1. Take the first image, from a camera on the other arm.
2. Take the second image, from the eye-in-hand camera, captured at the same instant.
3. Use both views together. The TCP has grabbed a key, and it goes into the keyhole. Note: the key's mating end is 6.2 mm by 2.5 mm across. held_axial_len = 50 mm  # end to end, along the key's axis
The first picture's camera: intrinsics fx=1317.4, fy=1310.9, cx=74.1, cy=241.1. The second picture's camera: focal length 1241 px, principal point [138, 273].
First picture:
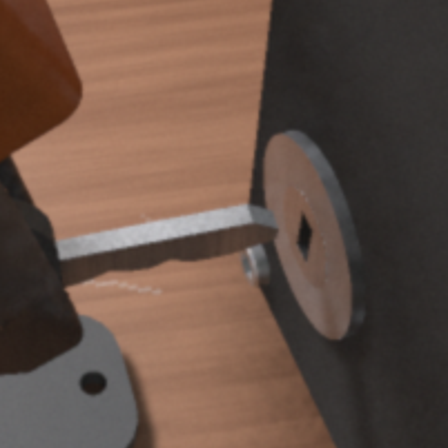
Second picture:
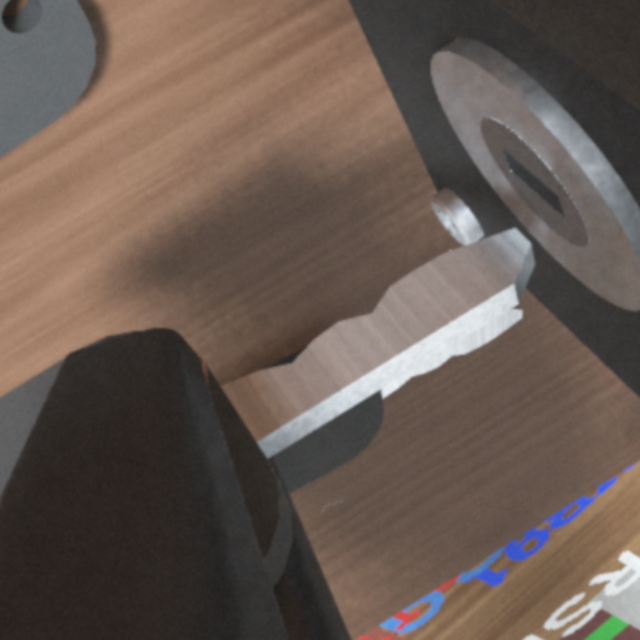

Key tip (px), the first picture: [274, 224]
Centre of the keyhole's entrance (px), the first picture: [304, 237]
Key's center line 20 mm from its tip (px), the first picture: [99, 258]
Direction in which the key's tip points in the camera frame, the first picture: [0.98, -0.19, 0.05]
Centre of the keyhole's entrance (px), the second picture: [533, 182]
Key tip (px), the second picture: [525, 246]
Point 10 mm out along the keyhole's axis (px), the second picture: [427, 262]
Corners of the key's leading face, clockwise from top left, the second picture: [515, 227], [531, 243], [535, 264], [519, 248]
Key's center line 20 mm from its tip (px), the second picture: [293, 388]
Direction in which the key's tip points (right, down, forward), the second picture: [0.85, -0.52, 0.02]
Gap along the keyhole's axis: 4.0 mm
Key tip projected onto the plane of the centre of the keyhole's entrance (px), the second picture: [569, 212]
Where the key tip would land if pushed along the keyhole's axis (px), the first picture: [308, 214]
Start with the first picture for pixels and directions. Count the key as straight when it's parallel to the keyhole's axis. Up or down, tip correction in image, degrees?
Up 5°
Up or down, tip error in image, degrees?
Down 5°
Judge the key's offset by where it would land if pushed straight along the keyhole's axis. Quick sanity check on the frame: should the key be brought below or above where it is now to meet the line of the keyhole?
Below
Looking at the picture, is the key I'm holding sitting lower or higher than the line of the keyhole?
higher
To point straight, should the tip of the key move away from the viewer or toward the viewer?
away
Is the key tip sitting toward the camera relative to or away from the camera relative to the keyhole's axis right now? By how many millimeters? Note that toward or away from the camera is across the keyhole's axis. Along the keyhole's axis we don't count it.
Toward, 3.5 mm
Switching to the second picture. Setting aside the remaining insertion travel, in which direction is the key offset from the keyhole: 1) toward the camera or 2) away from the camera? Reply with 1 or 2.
1
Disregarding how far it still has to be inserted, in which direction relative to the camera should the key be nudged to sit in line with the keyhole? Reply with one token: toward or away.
away
